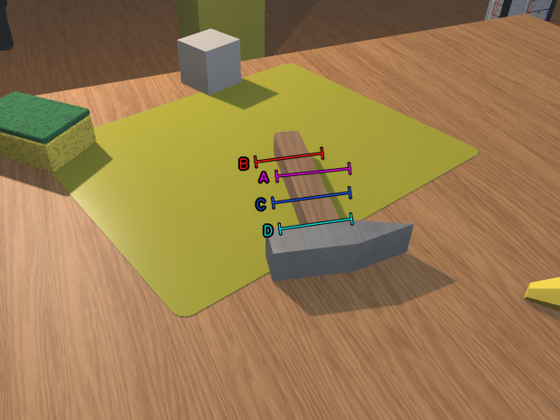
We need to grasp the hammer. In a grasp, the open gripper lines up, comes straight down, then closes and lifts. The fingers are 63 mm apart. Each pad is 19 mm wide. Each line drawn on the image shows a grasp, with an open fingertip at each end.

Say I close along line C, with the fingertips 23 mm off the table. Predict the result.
The fingers miss it, and close on air.
